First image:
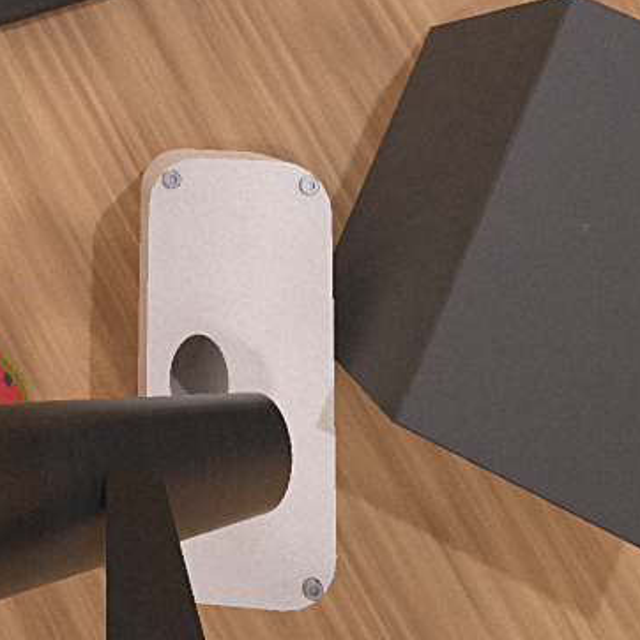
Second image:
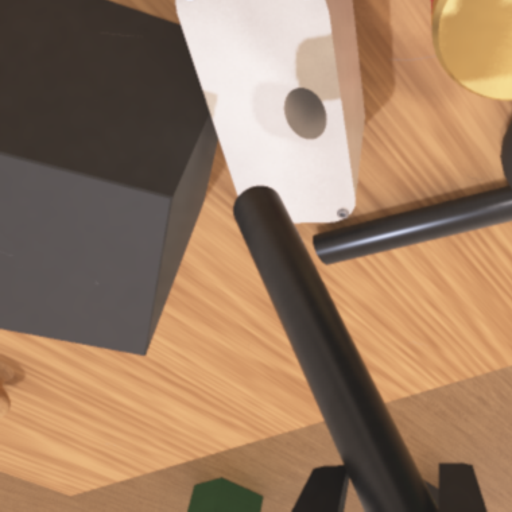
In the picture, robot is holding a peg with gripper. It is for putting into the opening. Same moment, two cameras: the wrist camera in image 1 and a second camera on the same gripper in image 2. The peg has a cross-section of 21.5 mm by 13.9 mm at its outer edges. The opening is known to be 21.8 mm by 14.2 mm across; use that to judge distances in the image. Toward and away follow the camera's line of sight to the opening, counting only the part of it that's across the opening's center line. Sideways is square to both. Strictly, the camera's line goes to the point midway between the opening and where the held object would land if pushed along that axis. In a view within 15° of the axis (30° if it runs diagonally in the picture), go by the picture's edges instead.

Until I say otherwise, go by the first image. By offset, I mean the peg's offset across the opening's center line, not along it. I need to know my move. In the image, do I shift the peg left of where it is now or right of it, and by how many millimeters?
Left of it, 6.1 mm
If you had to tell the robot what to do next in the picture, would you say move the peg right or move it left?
I'd say move it left.
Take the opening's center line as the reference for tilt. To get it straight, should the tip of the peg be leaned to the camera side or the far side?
Lean it 23° to the camera side.
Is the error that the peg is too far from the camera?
Yes
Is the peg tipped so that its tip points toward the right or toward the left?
Its tip points toward the right.
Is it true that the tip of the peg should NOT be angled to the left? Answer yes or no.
no
